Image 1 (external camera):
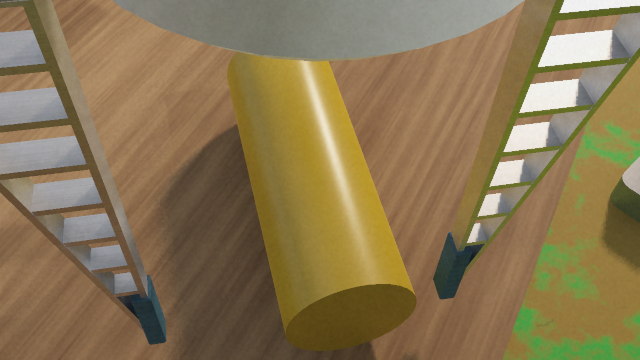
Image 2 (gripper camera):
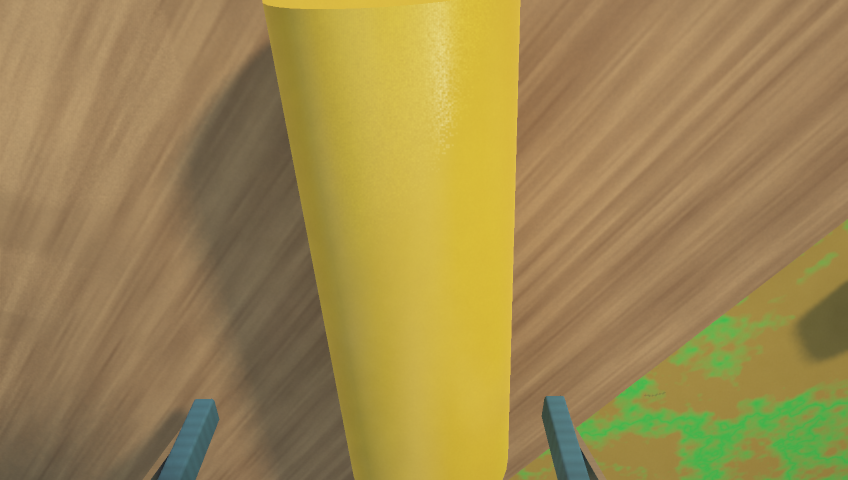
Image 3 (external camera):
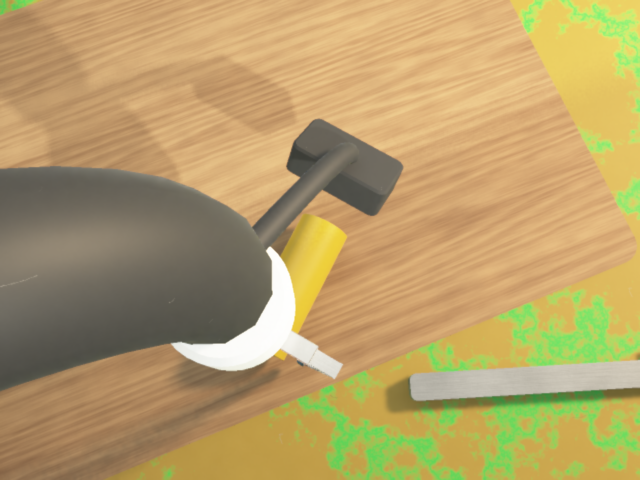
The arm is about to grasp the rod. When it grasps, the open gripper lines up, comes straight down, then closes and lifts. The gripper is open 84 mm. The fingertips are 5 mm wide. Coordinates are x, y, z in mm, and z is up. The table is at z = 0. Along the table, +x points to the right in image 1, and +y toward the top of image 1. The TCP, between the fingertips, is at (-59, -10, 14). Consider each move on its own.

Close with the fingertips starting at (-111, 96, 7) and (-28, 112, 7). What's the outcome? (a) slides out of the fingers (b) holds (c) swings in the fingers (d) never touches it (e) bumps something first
d

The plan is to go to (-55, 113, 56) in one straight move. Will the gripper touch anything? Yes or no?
No

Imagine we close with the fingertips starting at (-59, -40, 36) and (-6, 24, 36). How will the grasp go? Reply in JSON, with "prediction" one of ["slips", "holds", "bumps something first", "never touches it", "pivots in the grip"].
{"prediction": "slips"}

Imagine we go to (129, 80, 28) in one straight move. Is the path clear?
No

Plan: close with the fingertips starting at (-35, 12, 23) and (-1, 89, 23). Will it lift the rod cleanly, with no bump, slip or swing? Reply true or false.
false

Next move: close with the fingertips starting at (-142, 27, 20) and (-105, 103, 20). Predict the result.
The fingers miss it, and close on air.
